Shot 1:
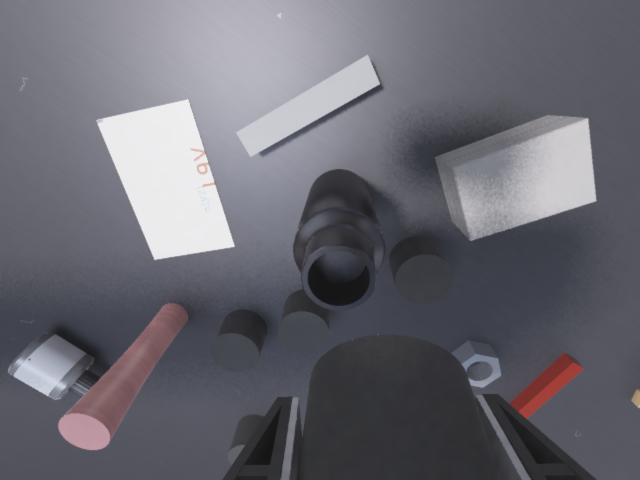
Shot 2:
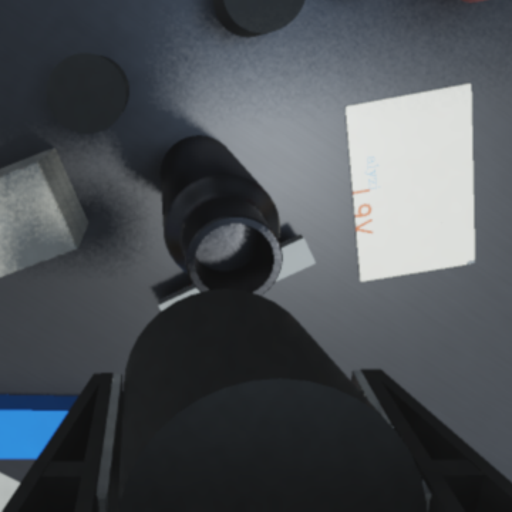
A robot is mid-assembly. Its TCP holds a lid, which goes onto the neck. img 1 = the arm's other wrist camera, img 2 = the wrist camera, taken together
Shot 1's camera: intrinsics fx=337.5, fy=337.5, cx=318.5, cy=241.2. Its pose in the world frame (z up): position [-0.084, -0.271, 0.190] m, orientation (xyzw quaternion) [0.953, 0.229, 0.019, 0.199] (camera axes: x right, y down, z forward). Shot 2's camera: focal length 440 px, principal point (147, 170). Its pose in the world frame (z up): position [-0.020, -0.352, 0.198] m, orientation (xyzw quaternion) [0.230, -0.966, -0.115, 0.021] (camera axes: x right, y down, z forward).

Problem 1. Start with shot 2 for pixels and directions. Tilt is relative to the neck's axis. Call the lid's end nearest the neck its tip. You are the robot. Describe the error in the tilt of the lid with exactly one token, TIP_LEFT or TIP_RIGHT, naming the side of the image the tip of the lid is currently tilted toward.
TIP_LEFT

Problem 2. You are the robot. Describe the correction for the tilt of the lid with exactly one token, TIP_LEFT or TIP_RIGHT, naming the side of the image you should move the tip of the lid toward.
TIP_RIGHT

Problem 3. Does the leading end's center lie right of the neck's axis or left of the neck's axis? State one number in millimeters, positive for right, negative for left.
-9.3

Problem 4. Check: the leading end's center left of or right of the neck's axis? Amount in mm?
9.3 mm left

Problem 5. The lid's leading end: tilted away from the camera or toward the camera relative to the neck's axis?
Away
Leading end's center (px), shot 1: (386, 387)
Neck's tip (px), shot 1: (338, 279)
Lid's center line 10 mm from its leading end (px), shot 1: (391, 438)
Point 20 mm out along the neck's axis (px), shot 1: (338, 316)
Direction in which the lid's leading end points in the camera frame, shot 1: [0.10, -0.53, 0.84]
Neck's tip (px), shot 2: (234, 261)
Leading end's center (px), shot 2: (222, 384)
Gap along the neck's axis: 44.1 mm
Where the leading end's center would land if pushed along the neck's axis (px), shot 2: (196, 262)
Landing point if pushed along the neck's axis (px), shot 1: (369, 279)

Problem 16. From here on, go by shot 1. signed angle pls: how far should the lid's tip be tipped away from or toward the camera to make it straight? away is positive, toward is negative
+9°

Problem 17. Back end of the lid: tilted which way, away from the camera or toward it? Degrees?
Away from the camera, 9°
